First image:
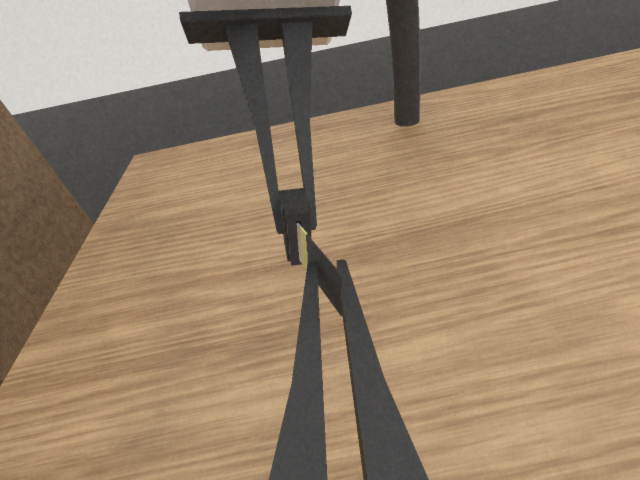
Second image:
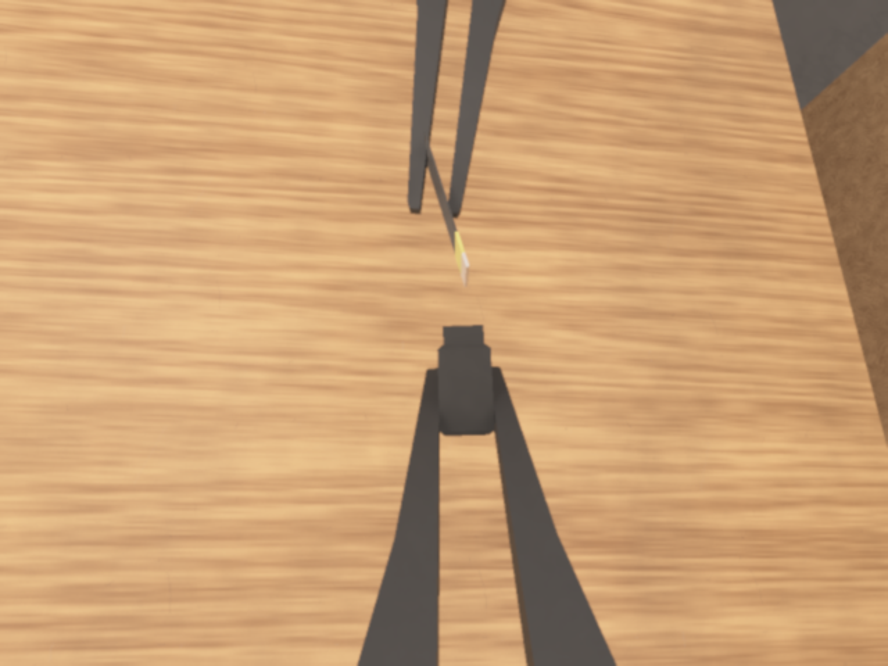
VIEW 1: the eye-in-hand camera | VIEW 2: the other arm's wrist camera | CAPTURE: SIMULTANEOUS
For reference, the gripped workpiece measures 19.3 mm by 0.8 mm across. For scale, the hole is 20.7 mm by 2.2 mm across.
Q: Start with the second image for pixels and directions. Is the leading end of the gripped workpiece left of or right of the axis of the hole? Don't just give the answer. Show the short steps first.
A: Tip at (466, 277), hole at (462, 333)
Gap along the axis ≈ 14.5 mm
Pushed straight in, it lands at (468, 329)
Its miss has a component of 7.1 px right
Scale that way ≈ 3.56 px/mm
Offset = 7.1 / 3.56 = 2.0 mm
Final answer: right

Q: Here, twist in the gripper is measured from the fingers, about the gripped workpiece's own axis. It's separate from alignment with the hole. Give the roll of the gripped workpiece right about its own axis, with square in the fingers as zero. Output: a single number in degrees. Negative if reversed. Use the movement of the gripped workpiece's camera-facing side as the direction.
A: -1

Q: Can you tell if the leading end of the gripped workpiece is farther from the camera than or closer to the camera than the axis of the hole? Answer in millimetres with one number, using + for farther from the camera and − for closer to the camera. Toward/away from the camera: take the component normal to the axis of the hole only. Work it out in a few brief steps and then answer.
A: The second image: tip at (466, 277), hole at (462, 333)
The first image: tip at (298, 242), hole at (299, 240)
Let g be the gap along the axis, d the offset away from the second image's camera, and s the offset to the right in the second image
s ≈ 2.0 mm
In the second image it looks 15.4 mm out along the axis: 0.99 g - 0.14 d = 15.4
In the first image it looks 0.7 mm out along the axis: 0.52 g + 0.84 d - 0.15 s = 0.7
Solving: g = 14.5 mm, d = -7.8 mm
Final answer: -7.8
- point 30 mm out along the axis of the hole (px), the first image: (309, 276)
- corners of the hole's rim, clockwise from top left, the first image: (295, 221), (300, 221), (303, 257), (299, 257)
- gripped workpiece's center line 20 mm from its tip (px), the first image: (317, 266)
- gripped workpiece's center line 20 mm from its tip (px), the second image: (446, 213)
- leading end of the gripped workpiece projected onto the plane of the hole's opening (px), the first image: (295, 226)

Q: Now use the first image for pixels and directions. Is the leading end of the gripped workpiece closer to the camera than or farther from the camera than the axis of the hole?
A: closer

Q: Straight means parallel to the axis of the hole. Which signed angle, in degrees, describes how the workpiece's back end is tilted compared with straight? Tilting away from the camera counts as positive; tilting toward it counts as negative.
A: +4°

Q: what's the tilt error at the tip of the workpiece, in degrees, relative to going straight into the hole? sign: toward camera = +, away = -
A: +4°
